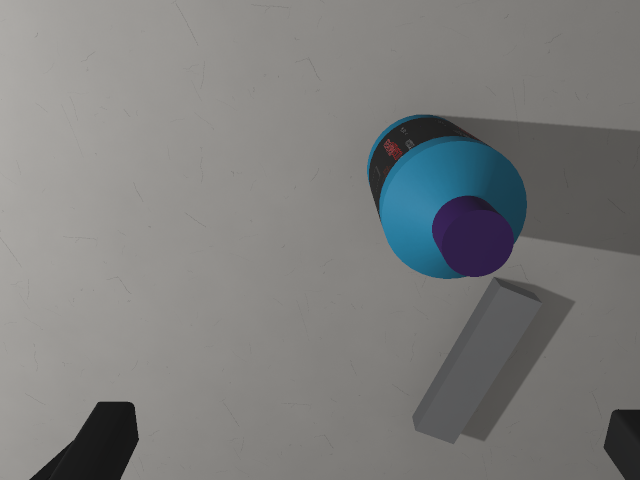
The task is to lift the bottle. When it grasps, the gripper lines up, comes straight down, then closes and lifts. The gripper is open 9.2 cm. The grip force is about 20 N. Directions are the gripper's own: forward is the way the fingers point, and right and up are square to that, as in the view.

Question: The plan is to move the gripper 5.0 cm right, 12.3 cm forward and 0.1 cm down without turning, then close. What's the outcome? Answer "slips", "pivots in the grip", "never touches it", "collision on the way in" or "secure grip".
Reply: secure grip

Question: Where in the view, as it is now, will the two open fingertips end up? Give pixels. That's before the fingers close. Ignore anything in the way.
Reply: [358, 227] and [582, 230]

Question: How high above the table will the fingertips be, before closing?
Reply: 12.3 cm
